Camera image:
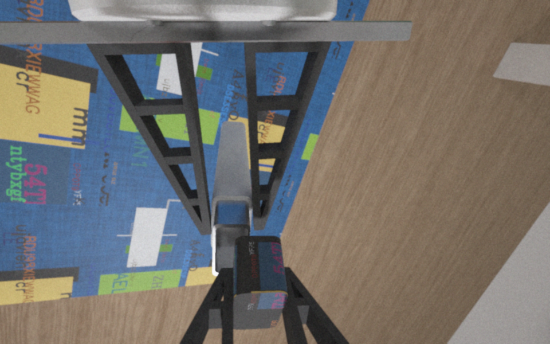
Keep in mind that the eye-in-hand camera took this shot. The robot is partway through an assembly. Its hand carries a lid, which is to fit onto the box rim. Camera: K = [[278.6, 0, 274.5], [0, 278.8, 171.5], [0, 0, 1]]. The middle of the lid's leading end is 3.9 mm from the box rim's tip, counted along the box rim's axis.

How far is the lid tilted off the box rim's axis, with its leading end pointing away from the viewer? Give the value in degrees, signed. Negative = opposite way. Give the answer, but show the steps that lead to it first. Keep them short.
Leading end at (255, 257)
20 mm back along its center line: (257, 309)
If it were straight, that would be at (259, 301)
The difference has a component of 10.2 px away from the viewer
At about 1.98 px/mm, that's 10.2 / 1.98 = 5.2 mm
Its back end leans asin(5.2 / 20) = 15° that way, so its leading end points toward the viewer
=> -15

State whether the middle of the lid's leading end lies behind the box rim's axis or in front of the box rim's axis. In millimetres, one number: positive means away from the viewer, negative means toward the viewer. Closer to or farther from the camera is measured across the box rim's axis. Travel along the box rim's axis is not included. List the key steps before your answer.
Leading end at (255, 257), box rim at (230, 251)
Gap along the axis ≈ 3.9 mm
Pushed straight on, it lands at (254, 250)
Its miss has a component of 0.7 px away from the viewer
Scale that way ≈ 1.88 px/mm
Offset = 0.7 / 1.88 = 0.4 mm
=> 0.4
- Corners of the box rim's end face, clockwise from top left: (213, 223), (250, 224), (246, 275), (212, 276)
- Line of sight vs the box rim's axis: 43 degrees
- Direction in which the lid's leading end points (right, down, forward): [-0.09, -0.67, 0.74]
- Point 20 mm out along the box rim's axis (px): (230, 293)
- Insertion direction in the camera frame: [-0.13, -0.46, 0.88]
